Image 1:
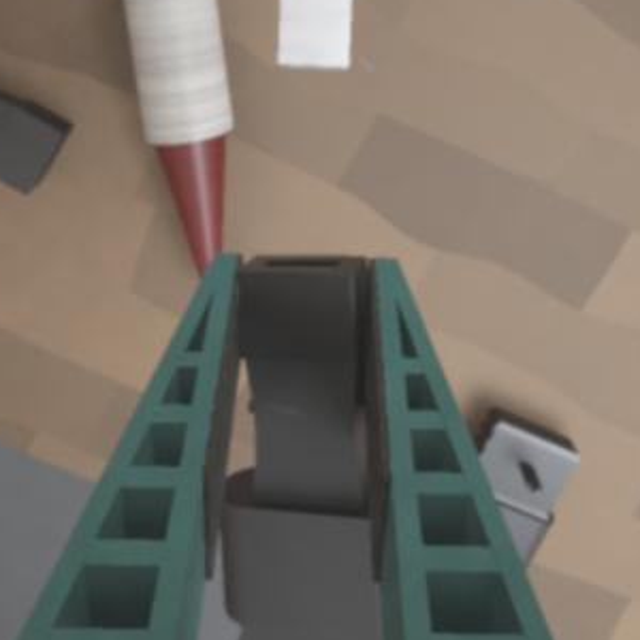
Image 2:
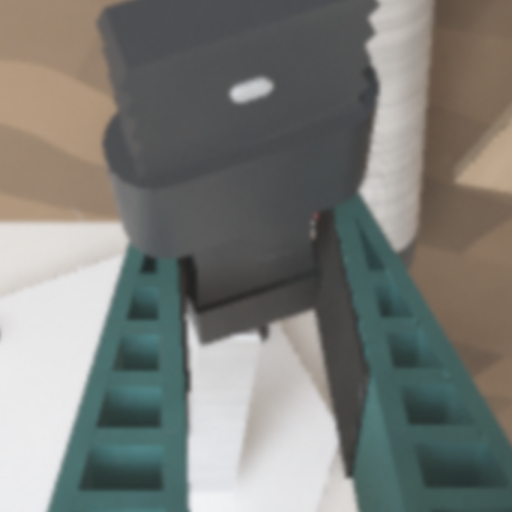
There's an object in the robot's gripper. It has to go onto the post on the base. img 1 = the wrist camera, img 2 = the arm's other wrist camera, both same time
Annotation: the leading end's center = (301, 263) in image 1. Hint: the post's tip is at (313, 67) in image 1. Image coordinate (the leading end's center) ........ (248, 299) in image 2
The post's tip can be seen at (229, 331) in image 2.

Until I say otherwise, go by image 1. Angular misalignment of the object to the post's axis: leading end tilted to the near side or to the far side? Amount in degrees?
Far side, 8 degrees
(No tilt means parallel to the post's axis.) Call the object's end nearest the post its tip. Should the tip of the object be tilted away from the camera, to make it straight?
No
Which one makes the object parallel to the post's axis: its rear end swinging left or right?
Left
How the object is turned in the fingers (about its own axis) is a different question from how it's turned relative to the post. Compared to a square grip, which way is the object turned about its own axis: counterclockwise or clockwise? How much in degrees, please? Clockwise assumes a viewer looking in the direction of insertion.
Counterclockwise, 17 degrees
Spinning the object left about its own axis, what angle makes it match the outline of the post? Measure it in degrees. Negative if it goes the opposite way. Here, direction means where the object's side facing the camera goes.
-16
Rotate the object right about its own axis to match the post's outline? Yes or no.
Yes
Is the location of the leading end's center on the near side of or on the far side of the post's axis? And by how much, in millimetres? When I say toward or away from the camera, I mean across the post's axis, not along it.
Near side, 8.9 mm
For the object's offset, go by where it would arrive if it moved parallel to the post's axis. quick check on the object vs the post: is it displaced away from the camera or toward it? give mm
toward the camera, 8.9 mm
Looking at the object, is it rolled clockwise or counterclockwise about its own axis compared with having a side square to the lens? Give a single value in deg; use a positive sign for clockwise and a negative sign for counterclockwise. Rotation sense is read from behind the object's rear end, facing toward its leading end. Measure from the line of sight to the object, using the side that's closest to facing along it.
-19
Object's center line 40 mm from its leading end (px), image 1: (319, 564)
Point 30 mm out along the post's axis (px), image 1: (304, 272)
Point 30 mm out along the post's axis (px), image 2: (243, 220)
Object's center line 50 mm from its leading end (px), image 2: (239, 88)
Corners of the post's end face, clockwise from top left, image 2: (200, 329), (256, 328), (257, 334), (201, 335)
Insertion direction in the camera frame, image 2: [0.01, 0.55, 0.84]
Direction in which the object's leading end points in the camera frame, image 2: [0.11, 0.42, 0.90]
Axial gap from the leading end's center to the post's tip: 24.8 mm
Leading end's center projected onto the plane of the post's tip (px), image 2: (235, 384)
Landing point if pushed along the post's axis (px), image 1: (309, 79)
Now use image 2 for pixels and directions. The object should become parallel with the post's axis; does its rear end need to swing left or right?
Right
